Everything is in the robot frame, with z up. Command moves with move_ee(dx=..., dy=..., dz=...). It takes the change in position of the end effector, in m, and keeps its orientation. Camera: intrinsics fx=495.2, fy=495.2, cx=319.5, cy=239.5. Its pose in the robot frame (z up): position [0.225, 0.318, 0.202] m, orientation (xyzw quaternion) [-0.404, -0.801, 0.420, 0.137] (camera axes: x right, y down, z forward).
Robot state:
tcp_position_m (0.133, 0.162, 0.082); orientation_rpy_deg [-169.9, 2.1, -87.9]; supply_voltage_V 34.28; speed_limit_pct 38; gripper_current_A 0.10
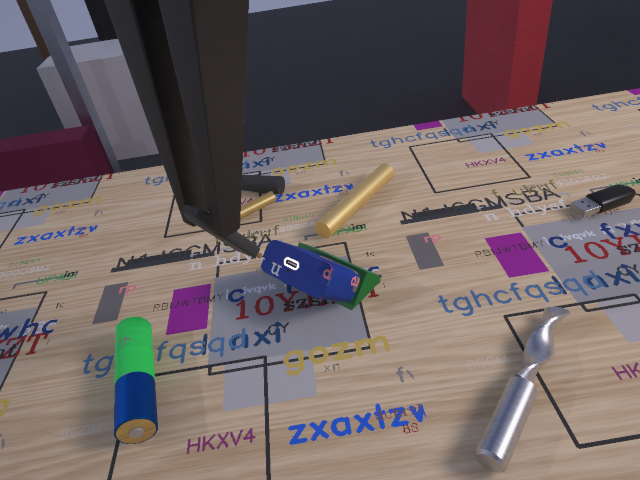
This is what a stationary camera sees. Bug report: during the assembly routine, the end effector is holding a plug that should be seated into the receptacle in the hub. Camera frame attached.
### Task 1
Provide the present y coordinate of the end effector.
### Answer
0.162
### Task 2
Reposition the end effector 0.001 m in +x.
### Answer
move_ee(dx=0.001, dy=0.000, dz=0.000)
